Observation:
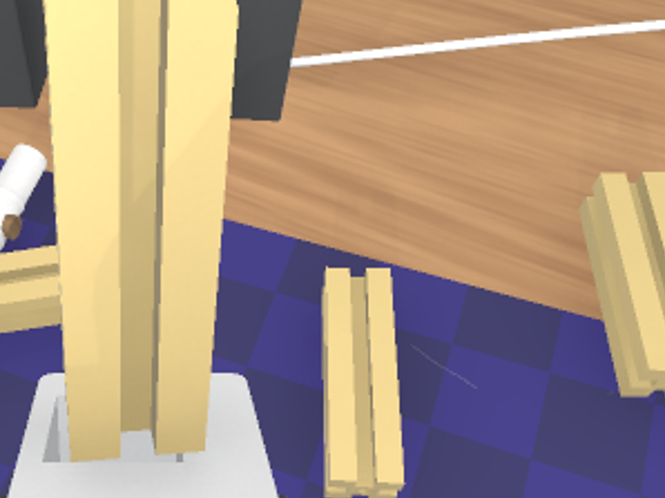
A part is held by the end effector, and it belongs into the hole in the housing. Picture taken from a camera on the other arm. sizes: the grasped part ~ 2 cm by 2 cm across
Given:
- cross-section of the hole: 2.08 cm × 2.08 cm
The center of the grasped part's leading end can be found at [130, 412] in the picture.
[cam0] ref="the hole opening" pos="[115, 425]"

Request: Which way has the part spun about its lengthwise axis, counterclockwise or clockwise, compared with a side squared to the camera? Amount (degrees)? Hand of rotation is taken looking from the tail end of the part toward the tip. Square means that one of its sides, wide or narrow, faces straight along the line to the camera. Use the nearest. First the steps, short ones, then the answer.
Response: Across its tip, its midline runs from [67, 417] to [192, 407]
Square to the camera, that would run from [67, 412] to [193, 412]
So it's rolled about 7° counterclockwise
Answer: Counterclockwise, 7°
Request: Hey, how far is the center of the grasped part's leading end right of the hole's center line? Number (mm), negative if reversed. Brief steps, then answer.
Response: Tip at [130, 412], hole at [115, 425]
Gap along the axis ≈ 2.5 mm
Pushed straight in, it lands at [130, 426]
Its miss has a component of 15.4 px right
Scale that way ≈ 6.25 px/mm
Offset = 15.4 / 6.25 = 2.5 mm
Answer: 2.5
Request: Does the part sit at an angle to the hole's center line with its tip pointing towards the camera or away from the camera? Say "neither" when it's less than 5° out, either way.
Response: Away
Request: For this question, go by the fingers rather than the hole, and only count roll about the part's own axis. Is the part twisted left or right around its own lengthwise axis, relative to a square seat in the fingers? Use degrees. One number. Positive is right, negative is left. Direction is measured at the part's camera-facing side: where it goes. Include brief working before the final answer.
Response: Across its tip, its midline runs from [67, 417] to [192, 407]
Square in the fingers, that would run from [68, 405] to [193, 418]
So it's rolled about 15° right
Answer: 15
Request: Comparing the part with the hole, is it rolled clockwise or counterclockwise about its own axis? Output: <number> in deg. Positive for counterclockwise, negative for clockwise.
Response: 7
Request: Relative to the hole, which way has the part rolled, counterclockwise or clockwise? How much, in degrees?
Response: Counterclockwise, 7°
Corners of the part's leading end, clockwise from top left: [64, 377], [182, 369], [204, 451], [70, 462]
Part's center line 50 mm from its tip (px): [131, 102]
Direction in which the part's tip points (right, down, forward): [-0.01, 0.83, 0.55]
